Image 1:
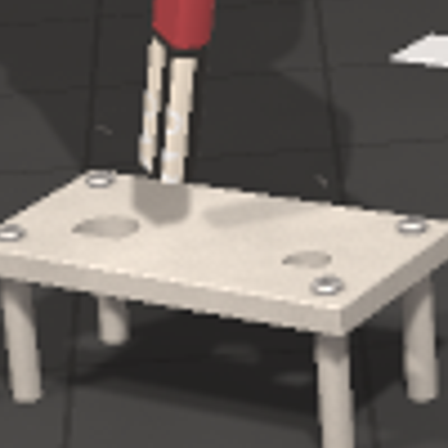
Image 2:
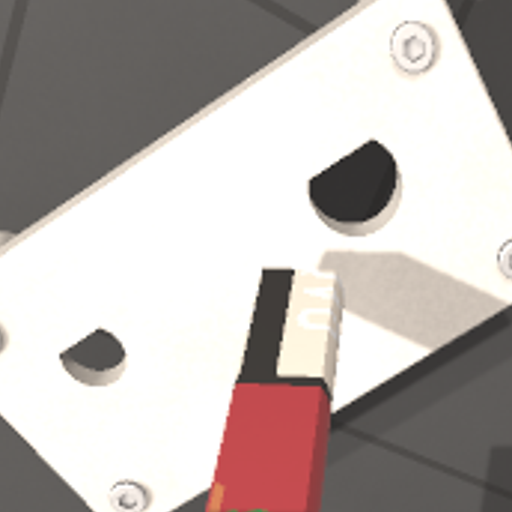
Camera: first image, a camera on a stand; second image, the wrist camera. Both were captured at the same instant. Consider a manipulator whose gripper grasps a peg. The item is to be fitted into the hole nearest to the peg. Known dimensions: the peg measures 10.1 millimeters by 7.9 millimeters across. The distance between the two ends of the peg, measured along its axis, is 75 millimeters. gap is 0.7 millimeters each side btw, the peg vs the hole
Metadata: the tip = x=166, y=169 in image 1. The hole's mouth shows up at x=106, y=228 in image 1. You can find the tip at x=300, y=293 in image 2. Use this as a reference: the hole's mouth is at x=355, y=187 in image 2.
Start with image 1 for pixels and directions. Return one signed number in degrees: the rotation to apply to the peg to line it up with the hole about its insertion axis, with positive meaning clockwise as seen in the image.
-31
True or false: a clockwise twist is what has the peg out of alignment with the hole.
True
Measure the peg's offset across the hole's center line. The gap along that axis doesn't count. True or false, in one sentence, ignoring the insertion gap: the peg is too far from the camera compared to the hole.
False, it is not too far from the camera.
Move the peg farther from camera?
Yes
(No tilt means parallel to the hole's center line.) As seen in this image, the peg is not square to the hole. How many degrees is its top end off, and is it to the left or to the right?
10 degrees, to the right
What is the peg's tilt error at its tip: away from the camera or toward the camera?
The tip is off by 6° away from the camera.
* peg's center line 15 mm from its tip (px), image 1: x=174, y=87
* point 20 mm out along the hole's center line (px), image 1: x=95, y=117
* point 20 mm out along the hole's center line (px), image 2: x=377, y=244
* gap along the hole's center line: 10.9 mm
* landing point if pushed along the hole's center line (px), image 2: x=293, y=259
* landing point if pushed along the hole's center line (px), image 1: x=171, y=230
